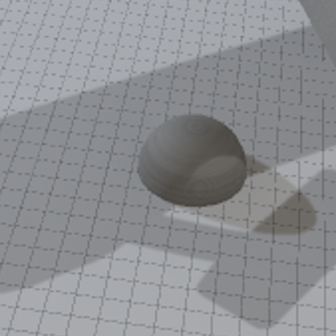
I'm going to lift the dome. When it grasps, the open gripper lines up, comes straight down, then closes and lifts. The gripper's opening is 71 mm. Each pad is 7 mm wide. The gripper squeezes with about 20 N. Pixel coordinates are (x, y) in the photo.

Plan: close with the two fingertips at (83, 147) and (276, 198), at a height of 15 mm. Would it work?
No
